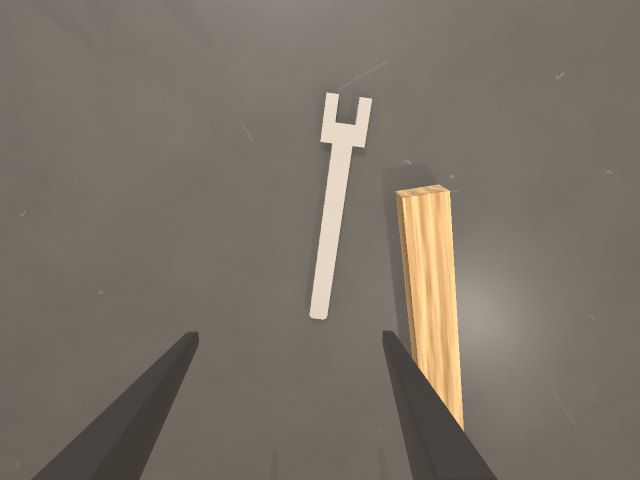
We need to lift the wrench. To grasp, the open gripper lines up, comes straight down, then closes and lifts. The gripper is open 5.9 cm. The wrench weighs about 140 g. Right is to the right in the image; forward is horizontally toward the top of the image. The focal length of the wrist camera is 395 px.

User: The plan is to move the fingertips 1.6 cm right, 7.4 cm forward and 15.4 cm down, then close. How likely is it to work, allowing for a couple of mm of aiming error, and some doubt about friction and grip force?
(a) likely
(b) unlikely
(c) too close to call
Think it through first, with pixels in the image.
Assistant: Open fingertips: [284, 105] and [377, 105]
Their height above the table: 0.3 cm
Way in: clear.
The fingers overlap it by 0.5 cm from their tips.
Width at the pads: 2.8 cm
Once gripped, the pads press on it head-on.
Weight: about 140 g
Center of mass: [333, 205], 6.5 cm horizontally from the middle of where it's gripped
The pads can hold that.
Answer: a

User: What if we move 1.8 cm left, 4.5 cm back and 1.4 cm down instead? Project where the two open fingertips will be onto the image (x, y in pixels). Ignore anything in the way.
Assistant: [173, 419] and [324, 418]

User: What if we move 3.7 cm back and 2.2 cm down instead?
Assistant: [222, 388] and [370, 388]

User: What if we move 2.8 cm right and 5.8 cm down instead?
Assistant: [296, 269] and [424, 269]

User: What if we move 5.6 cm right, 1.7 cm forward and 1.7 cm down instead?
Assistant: [369, 269] and [539, 269]

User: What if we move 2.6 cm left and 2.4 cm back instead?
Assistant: [128, 398] and [301, 398]

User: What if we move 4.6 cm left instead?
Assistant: [54, 337] and [238, 336]

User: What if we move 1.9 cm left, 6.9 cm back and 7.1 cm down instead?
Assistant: [213, 378] and [322, 378]
